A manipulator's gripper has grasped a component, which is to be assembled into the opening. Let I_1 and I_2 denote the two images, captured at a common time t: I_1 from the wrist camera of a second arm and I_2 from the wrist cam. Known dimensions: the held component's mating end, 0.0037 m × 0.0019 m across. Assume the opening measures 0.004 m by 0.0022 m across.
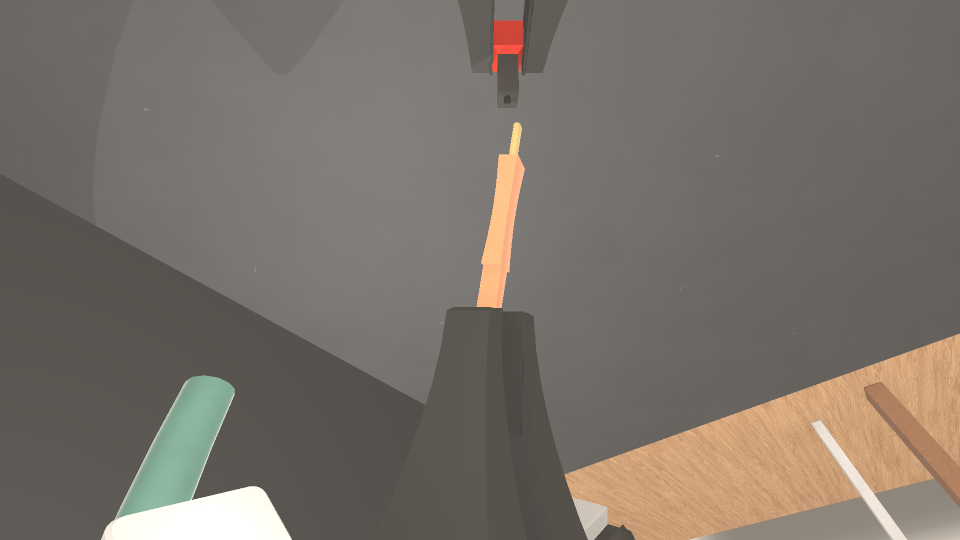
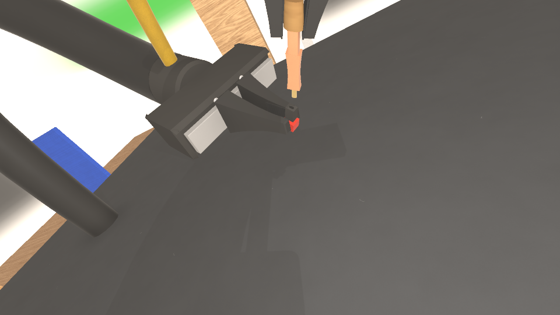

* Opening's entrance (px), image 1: (507, 99)
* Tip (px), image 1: (517, 125)
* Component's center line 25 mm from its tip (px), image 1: (504, 208)
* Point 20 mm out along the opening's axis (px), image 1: (508, 163)
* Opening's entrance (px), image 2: (291, 107)
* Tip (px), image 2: (294, 96)
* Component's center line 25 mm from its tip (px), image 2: (294, 72)
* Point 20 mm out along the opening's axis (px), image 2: (292, 86)
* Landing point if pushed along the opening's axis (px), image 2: (293, 105)
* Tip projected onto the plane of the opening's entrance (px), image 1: (517, 100)
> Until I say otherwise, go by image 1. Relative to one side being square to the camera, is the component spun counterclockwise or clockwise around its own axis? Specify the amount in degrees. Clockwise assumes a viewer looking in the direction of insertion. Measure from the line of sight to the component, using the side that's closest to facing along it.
Hard to tell from this view: somewhere between 15 degrees counterclockwise and 45 degrees counterclockwise. A closer look or another angle would help.
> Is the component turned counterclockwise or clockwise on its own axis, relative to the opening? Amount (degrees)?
Can't tell exactly from this view: probably between 5 degrees clockwise and 25 degrees counterclockwise. A closer look or another angle would help.
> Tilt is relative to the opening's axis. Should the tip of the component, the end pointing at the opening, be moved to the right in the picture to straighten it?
No
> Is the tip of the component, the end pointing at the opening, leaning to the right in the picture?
Yes
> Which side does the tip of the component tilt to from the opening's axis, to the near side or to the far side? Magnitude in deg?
1 degree to the near side
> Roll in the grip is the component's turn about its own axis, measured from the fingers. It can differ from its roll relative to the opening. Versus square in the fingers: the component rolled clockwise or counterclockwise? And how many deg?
Can't tell exactly from this view: somewhere between 33 degrees clockwise and 4 degrees clockwise. A closer look or another angle would help.
